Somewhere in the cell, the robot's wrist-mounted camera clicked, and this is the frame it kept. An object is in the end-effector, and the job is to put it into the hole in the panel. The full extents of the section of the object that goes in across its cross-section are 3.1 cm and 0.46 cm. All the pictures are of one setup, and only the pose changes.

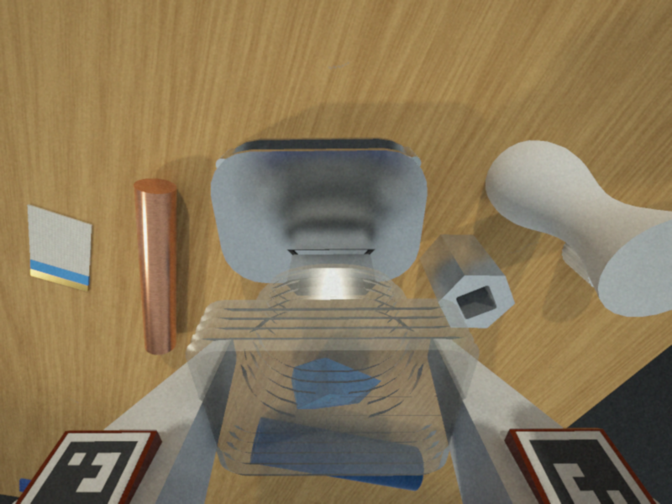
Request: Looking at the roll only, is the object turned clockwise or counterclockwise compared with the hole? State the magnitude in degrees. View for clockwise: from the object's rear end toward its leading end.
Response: 0 degrees
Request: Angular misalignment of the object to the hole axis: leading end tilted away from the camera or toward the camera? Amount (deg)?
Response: 0 degrees
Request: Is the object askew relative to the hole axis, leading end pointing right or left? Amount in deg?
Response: 0 degrees
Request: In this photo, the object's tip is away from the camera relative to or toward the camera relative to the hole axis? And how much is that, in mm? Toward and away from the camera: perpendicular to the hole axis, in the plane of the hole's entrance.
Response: 0.0 mm
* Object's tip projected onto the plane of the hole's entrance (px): (331, 256)
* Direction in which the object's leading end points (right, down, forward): [0.00, -0.51, 0.86]

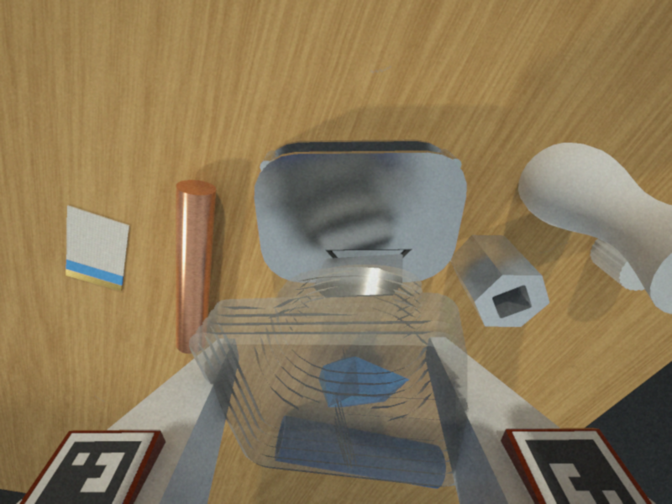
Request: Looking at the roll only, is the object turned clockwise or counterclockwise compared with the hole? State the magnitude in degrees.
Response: Counterclockwise, 10 degrees
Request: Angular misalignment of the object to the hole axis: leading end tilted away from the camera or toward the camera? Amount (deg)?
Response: Away, 3 degrees
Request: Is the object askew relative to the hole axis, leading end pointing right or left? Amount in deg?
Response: Right, 11 degrees
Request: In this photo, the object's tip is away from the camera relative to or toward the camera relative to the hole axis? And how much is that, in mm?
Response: Toward, 1.4 mm
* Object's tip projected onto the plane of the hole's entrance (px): (362, 254)
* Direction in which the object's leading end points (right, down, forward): [0.20, -0.49, 0.85]

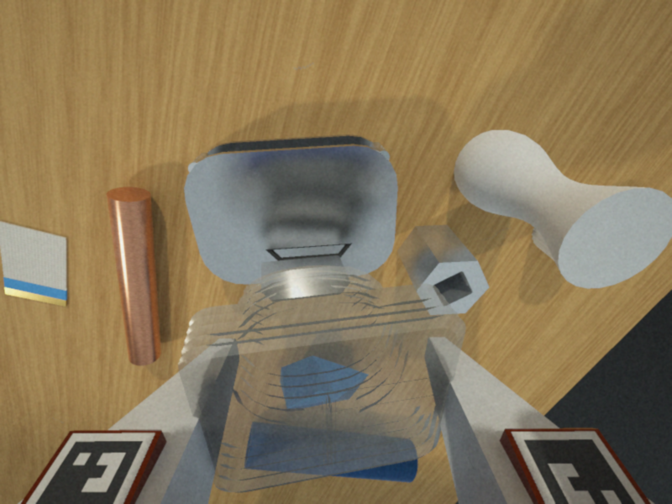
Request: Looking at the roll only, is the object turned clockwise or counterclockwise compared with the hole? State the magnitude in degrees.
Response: Clockwise, 2 degrees
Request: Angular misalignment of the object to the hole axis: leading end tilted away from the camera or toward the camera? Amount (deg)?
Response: Away, 2 degrees
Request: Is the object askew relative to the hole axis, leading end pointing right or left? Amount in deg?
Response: Left, 6 degrees
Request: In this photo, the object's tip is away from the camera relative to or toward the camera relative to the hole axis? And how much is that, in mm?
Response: Away, 1.7 mm
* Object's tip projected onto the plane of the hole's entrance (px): (301, 257)
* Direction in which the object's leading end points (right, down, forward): [-0.17, -0.47, 0.86]

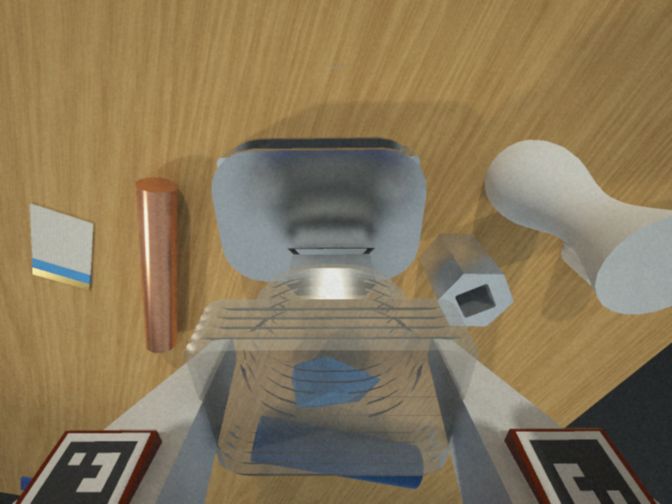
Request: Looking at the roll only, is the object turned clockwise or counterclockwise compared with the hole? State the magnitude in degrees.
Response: 0 degrees
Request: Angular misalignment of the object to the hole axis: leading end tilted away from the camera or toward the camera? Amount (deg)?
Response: 0 degrees
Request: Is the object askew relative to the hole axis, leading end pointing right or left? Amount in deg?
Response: 0 degrees
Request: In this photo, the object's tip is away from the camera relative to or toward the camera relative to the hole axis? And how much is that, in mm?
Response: 0.0 mm
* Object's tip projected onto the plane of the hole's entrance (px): (331, 255)
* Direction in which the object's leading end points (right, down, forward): [0.01, -0.51, 0.86]

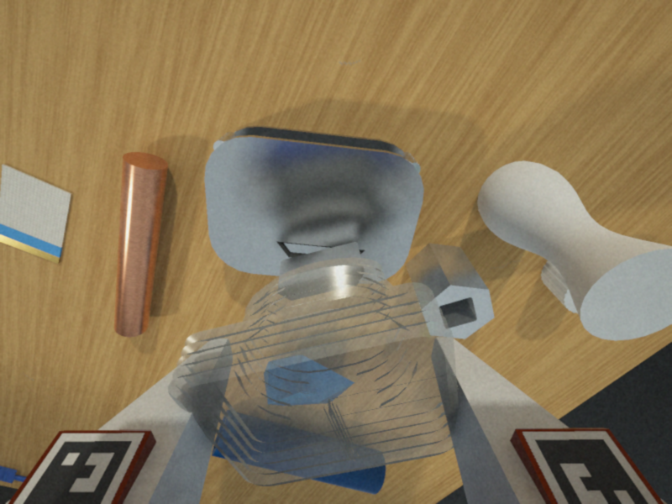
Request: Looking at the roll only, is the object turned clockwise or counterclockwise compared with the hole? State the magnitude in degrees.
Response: Counterclockwise, 21 degrees
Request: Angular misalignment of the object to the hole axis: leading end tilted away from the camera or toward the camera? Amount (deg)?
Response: Toward, 2 degrees
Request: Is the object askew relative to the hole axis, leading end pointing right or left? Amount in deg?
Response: Left, 4 degrees
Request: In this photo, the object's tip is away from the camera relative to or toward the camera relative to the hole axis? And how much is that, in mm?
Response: 0.0 mm
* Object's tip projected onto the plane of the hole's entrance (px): (320, 253)
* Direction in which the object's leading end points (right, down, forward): [-0.06, -0.55, 0.83]

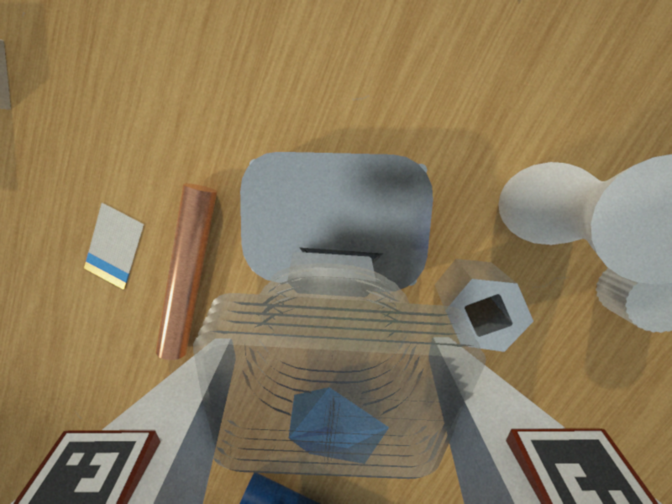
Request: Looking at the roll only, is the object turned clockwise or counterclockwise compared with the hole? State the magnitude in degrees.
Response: Clockwise, 4 degrees
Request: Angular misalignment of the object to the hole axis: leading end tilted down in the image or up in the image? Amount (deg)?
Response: Up, 19 degrees
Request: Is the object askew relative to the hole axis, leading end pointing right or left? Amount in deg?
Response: Left, 10 degrees
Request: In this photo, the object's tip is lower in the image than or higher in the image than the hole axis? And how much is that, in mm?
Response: Higher, 1.1 mm
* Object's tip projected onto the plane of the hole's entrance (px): (334, 255)
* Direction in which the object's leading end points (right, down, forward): [0.00, -0.51, 0.86]

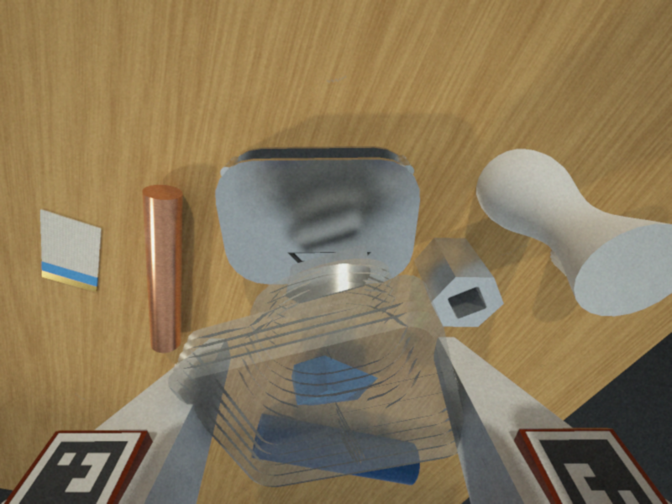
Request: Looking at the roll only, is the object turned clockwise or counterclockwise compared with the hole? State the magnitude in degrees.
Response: Counterclockwise, 18 degrees
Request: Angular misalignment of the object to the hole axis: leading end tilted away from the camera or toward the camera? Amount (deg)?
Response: 0 degrees
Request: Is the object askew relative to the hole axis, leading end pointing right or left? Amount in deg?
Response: 0 degrees
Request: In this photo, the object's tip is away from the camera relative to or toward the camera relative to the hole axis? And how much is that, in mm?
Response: Toward, 4.7 mm
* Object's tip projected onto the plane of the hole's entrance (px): (329, 249)
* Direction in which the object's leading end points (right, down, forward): [0.00, -0.51, 0.86]

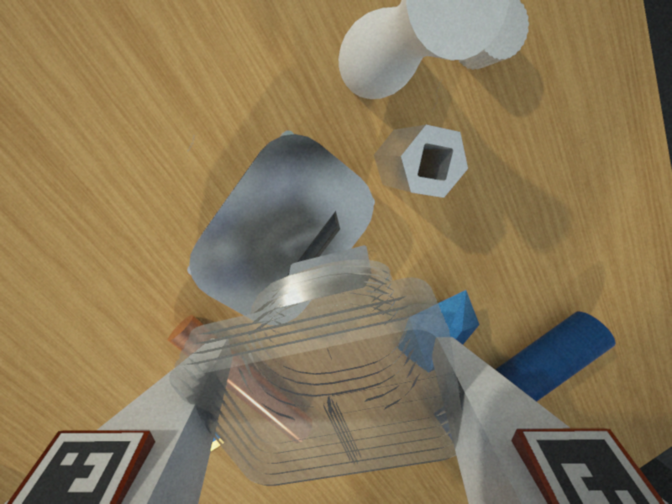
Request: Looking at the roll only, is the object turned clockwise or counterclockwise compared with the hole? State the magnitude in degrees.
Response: Clockwise, 34 degrees
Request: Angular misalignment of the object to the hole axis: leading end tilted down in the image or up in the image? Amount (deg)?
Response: Up, 14 degrees
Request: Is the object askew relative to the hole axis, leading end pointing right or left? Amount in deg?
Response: Right, 12 degrees
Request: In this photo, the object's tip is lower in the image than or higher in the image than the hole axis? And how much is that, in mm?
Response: Lower, 0.8 mm
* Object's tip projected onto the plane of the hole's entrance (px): (322, 248)
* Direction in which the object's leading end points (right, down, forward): [0.00, -0.51, 0.86]
